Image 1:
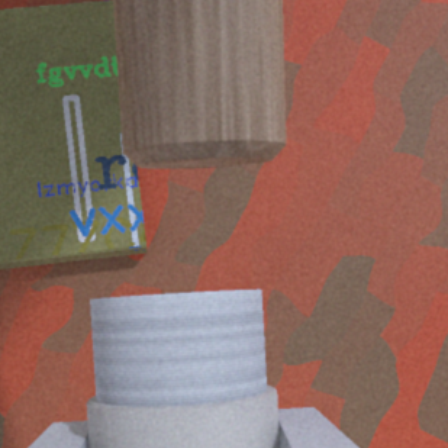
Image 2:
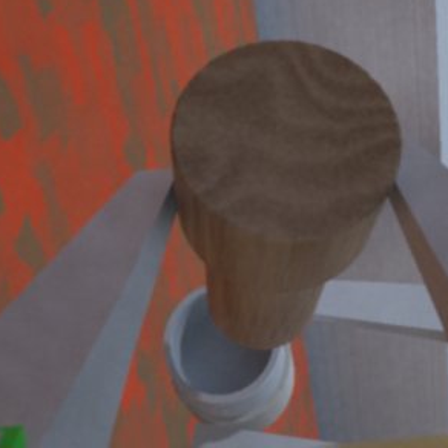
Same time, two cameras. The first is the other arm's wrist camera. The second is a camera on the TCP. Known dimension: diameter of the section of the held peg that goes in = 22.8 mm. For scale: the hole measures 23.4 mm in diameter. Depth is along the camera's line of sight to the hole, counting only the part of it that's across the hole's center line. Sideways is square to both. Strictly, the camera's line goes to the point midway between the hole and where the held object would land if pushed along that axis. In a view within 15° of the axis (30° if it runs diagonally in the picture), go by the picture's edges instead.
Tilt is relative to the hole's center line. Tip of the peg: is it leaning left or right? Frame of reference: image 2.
Left.
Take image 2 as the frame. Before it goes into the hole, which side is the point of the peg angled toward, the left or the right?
It's angled toward the left.
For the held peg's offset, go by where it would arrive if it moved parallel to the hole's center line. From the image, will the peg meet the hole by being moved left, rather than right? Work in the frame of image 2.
Yes
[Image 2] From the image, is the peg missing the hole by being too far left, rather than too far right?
No
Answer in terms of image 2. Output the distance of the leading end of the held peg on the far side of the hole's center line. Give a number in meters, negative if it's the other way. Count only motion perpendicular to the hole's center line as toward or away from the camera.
0.000
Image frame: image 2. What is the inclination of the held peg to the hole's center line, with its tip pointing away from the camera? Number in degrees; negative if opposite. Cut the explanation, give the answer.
+3
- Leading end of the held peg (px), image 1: (204, 163)
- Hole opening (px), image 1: (176, 294)
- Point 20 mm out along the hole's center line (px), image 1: (168, 165)
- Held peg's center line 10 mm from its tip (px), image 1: (201, 89)
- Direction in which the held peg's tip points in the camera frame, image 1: [0.05, 0.99, 0.16]
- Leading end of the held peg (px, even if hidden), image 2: (261, 294)
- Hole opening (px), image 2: (222, 339)
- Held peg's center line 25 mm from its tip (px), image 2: (268, 250)
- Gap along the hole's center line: 0.018 m
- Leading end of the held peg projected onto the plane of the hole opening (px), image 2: (268, 320)
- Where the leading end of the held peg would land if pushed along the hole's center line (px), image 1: (212, 291)
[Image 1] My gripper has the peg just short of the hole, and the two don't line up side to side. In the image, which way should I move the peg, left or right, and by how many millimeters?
Left, 5 mm
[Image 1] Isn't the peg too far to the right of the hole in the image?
Yes
